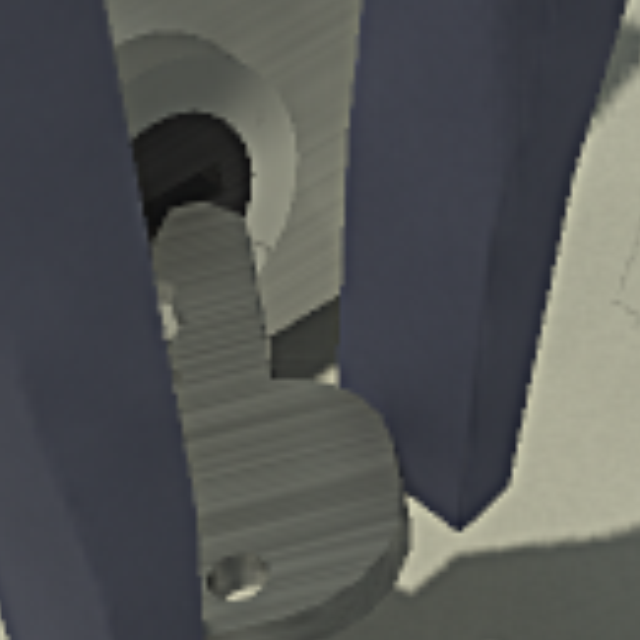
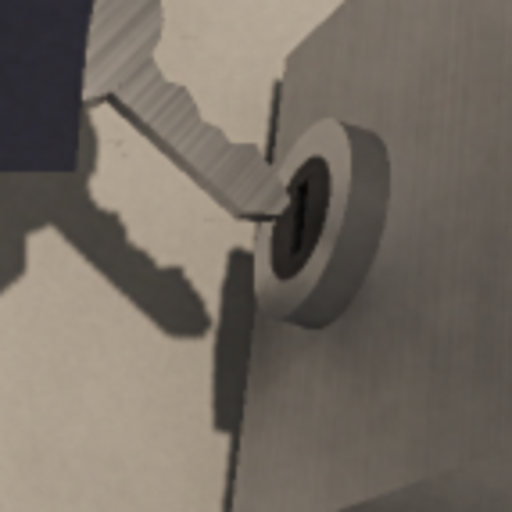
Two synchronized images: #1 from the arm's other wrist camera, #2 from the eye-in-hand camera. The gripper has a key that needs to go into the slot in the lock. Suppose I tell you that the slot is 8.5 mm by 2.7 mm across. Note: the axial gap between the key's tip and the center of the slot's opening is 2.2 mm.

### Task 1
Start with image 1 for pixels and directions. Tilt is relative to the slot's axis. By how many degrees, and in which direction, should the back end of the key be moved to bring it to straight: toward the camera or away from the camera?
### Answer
16°, away from the camera
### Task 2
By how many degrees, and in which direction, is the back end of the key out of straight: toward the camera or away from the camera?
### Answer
16°, toward the camera
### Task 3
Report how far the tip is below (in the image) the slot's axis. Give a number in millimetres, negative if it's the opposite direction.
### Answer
0.0
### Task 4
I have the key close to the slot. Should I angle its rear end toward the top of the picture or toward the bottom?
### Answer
Top
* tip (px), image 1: (190, 216)
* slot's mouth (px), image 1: (174, 203)
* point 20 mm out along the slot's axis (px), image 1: (335, 322)
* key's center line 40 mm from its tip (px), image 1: (245, 603)
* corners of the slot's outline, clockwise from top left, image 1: (122, 216), (217, 161), (224, 191), (130, 246)
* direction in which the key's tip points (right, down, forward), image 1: [-0.11, -0.77, 0.63]
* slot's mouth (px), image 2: (299, 218)
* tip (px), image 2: (280, 211)
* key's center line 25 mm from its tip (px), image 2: (106, 54)
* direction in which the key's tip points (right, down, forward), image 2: [0.74, 0.68, -0.06]
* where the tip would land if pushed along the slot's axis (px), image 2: (299, 217)
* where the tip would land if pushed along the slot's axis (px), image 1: (173, 204)
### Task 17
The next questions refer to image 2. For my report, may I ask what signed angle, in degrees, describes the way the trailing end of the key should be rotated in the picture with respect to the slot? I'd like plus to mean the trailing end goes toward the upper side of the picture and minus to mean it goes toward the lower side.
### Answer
-26°
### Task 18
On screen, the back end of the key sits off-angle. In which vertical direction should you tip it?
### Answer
Down
